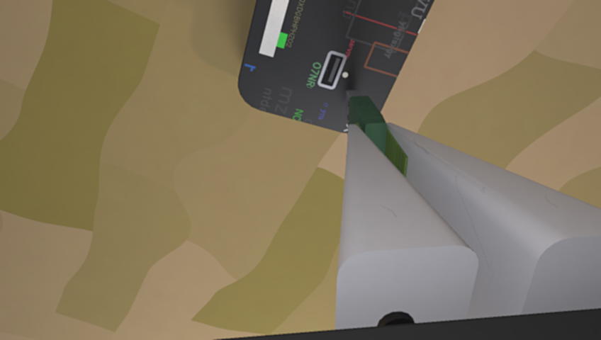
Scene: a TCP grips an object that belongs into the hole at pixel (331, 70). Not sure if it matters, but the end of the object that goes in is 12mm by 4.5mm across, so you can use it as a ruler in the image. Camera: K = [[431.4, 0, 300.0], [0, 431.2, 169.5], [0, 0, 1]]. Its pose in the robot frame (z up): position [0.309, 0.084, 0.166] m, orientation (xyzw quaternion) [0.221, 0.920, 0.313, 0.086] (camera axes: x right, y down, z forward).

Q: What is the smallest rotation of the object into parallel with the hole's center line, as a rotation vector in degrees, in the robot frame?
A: [-6, 10, 0]
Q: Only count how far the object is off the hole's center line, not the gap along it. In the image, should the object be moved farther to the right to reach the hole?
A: No
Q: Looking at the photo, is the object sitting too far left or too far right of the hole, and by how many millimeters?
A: Too far right, 5.7 mm
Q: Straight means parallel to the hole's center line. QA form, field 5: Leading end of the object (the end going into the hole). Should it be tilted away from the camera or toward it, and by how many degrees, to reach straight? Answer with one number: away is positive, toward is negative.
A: -9°
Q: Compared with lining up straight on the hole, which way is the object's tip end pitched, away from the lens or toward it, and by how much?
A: Away from the lens, 9°
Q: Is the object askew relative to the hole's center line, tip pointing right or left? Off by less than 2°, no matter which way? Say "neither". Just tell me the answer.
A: left
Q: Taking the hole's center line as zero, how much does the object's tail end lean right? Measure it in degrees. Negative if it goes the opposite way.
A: +8
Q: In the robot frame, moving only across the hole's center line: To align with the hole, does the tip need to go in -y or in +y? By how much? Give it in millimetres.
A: -y, 14.5 mm
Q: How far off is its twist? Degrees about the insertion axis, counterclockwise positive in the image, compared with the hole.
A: +17
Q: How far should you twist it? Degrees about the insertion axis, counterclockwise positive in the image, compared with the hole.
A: -17
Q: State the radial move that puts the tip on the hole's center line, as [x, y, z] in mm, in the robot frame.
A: [1.3, -14.5, 0.0]
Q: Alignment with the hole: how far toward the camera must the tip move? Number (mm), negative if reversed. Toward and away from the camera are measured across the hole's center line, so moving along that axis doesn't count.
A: +13.4
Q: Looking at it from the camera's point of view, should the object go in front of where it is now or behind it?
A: front
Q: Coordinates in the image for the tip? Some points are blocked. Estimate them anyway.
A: (351, 105)
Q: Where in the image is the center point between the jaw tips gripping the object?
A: (368, 138)
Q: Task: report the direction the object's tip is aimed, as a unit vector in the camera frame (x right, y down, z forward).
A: [-0.09, -0.46, 0.88]
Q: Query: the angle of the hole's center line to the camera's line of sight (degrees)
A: 25°
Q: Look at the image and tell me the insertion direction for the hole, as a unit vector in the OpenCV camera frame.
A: [0.02, -0.61, 0.79]
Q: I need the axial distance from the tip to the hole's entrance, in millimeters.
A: 3.9 mm
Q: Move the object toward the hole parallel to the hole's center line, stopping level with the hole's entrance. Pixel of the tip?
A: (350, 100)
